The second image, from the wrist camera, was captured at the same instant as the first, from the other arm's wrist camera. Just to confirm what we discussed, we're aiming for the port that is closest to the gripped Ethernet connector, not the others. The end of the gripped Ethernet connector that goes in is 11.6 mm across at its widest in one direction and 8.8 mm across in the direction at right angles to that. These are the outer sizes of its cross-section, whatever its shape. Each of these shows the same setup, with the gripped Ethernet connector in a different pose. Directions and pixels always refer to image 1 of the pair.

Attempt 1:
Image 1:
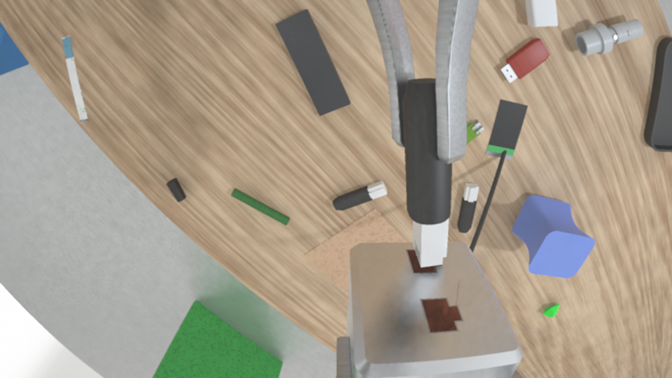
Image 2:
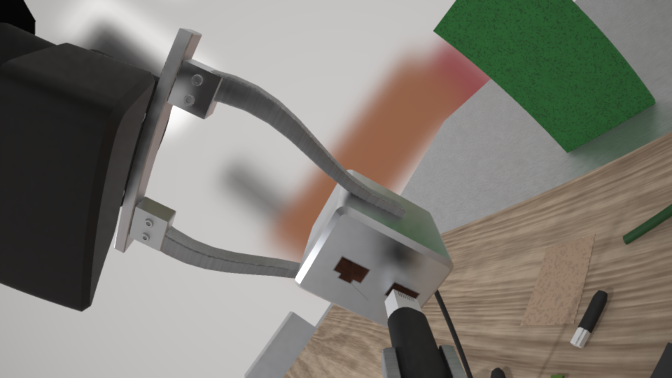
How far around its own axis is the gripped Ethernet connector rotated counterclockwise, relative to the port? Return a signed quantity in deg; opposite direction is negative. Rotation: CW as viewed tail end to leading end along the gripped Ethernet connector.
+1

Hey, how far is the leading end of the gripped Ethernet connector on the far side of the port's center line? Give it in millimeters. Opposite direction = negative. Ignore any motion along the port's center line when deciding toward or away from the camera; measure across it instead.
+1

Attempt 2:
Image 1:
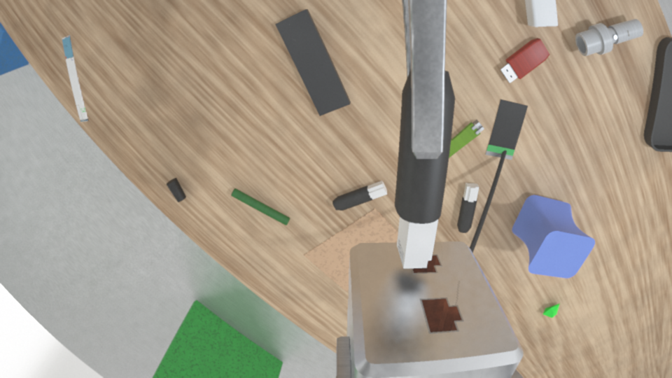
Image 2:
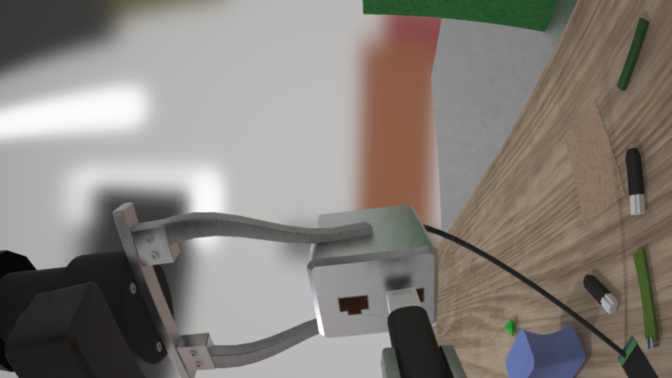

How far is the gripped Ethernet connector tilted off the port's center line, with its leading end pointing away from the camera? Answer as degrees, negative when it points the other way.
0

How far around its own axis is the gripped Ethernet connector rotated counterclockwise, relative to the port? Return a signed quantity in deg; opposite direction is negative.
+1

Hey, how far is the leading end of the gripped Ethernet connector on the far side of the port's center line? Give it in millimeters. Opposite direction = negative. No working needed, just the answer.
-5

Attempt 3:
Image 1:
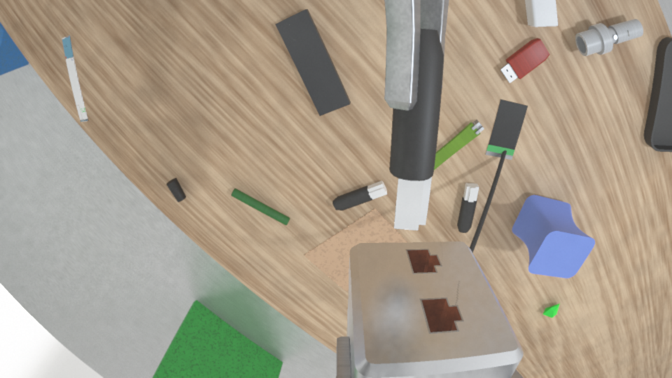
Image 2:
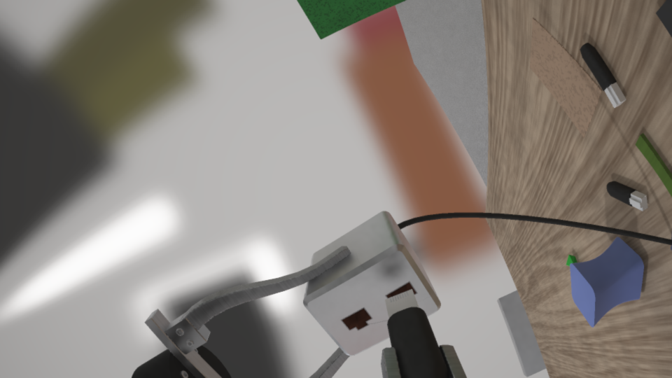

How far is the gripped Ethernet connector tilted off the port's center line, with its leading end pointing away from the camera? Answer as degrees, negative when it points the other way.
0

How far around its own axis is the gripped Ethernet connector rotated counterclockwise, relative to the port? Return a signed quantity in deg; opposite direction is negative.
-10

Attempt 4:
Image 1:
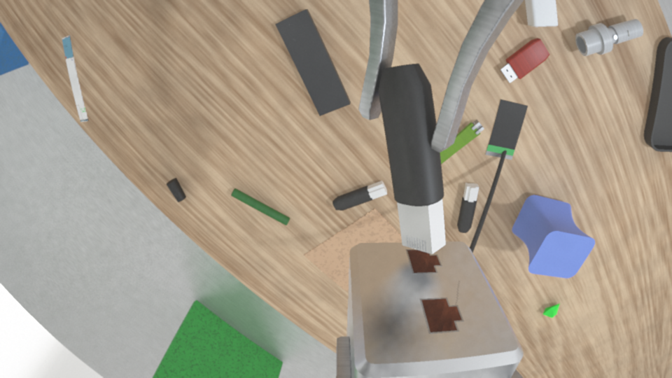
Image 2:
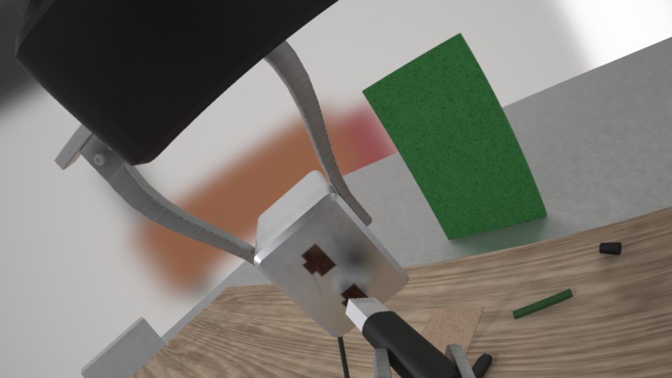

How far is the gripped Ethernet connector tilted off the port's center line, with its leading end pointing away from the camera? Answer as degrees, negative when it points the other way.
-5

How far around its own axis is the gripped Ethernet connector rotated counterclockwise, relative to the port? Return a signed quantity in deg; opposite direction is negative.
+39

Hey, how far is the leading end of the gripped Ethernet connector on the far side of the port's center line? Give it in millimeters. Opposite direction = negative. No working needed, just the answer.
0

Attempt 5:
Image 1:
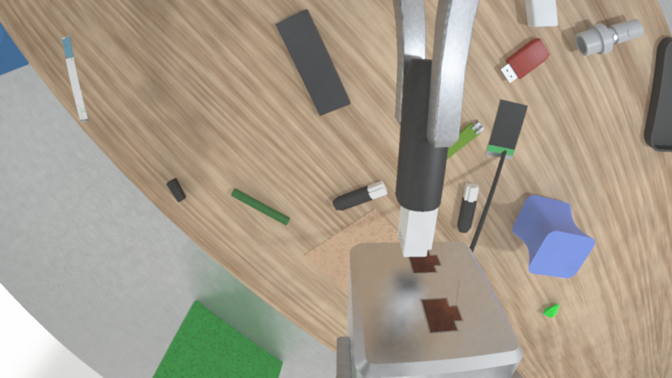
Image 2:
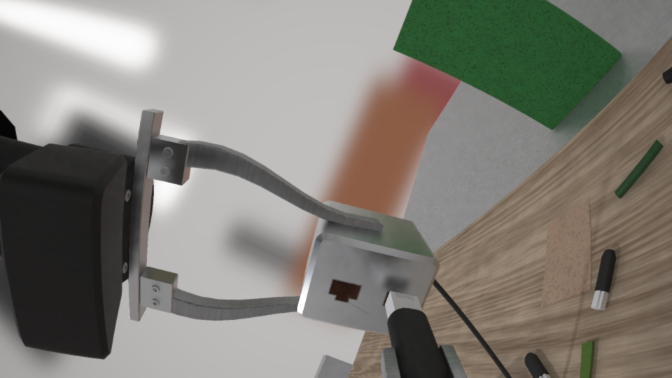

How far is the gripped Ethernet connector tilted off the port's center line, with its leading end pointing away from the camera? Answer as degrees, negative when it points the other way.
0

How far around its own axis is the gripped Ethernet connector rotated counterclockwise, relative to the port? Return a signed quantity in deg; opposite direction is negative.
0

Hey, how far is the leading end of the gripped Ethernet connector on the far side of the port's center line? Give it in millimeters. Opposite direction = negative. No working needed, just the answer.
-3

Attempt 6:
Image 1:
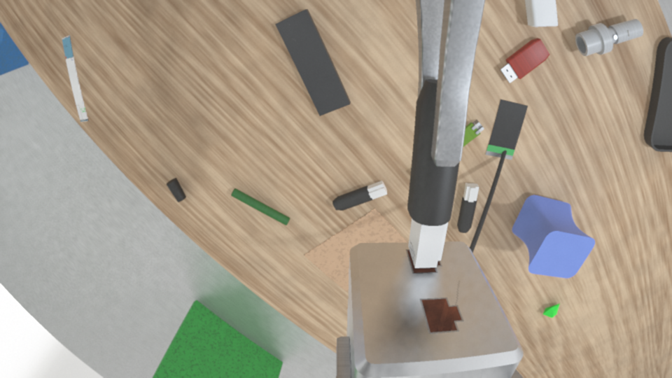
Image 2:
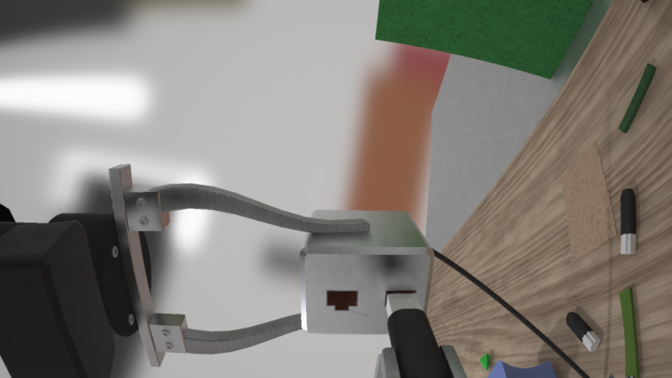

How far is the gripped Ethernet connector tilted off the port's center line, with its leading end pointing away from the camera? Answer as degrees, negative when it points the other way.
0

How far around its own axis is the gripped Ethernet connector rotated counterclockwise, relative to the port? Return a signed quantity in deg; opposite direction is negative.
0

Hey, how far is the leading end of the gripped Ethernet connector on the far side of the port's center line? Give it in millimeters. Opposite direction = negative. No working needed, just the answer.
0
